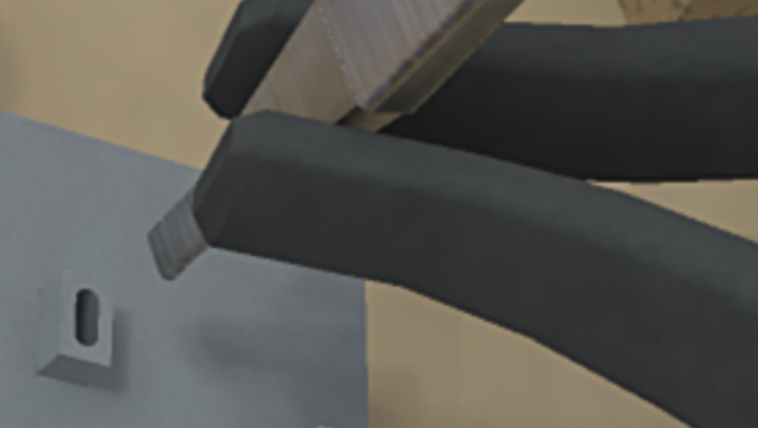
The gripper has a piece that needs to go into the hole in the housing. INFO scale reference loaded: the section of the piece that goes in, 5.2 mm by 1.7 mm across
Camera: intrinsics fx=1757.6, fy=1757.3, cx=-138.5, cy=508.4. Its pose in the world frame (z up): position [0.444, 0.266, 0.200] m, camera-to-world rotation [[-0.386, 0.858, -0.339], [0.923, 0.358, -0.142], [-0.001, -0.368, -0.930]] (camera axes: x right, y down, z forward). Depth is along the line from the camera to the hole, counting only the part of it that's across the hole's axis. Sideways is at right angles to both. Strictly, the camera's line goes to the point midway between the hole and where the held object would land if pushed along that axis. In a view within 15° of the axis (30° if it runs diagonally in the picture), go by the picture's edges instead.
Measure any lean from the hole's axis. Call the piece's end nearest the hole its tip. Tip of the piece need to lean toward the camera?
No
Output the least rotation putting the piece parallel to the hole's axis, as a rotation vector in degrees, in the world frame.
[-1, 4, -2]
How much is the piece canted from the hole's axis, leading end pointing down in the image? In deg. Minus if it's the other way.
+2
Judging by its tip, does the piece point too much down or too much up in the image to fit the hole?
down
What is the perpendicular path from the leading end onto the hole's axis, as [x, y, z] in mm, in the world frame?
[3.5, -1.6, 1.0]
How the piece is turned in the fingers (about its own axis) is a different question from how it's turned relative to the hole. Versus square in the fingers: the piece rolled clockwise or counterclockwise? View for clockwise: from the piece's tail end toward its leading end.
Counterclockwise
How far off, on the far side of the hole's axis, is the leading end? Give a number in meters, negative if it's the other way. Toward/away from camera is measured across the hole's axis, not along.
+0.0039
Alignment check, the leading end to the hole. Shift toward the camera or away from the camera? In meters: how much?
Toward, 0.0039 m
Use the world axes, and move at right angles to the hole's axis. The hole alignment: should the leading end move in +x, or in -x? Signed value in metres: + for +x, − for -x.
+0.0035
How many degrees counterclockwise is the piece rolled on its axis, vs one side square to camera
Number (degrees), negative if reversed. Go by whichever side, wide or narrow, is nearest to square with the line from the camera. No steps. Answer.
-34
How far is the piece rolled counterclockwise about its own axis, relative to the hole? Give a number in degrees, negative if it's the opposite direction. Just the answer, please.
+19
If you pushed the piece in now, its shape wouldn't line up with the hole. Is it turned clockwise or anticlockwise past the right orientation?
It's turned anticlockwise past it.
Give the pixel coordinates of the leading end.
(160, 256)
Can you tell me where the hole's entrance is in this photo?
(86, 317)
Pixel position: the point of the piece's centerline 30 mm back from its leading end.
(366, 51)
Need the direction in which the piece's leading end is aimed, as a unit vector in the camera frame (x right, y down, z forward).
[-0.36, 0.38, 0.85]
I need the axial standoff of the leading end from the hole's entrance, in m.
0.0086 m
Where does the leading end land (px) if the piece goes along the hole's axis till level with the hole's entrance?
(114, 297)
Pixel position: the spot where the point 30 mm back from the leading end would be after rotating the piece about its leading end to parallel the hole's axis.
(363, 75)
